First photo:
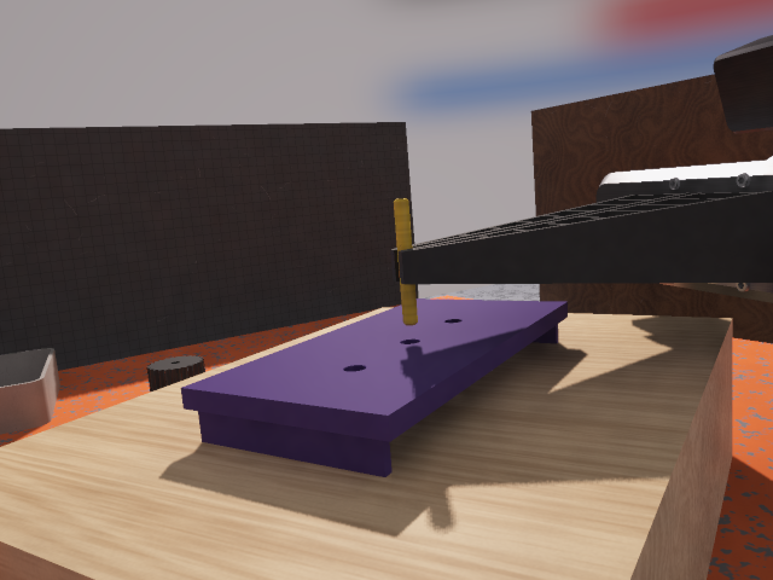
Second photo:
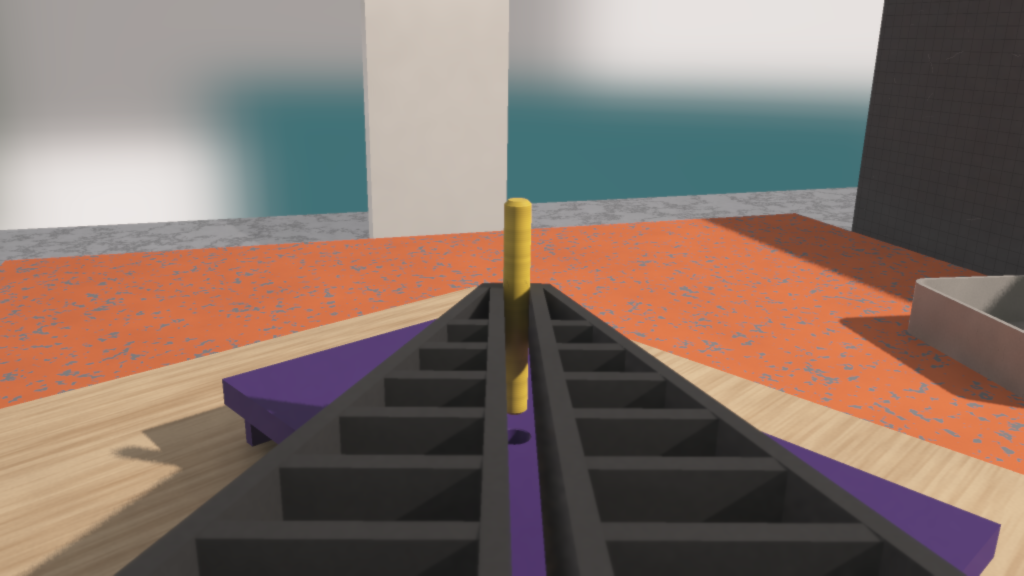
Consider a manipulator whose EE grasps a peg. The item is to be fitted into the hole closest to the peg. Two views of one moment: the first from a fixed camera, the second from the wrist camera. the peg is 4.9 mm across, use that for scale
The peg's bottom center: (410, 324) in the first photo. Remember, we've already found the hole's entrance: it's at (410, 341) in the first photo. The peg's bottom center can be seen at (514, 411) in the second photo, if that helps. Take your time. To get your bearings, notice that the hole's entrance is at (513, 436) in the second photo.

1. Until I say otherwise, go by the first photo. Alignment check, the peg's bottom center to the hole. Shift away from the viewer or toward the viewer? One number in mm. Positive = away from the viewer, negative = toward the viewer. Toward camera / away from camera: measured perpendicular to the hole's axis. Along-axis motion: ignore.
0

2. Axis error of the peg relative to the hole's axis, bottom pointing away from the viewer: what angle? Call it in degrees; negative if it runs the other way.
0

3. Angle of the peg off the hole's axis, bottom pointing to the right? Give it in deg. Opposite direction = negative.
0

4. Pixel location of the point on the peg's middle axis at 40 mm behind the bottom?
(401, 202)

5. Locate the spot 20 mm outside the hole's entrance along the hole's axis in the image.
(405, 281)

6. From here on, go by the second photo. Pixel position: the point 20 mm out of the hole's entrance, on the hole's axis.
(515, 340)

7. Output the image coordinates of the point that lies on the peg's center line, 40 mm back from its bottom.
(517, 206)

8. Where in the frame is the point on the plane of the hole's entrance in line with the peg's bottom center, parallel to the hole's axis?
(513, 437)

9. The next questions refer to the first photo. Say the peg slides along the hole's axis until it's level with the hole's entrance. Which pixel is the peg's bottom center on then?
(412, 341)
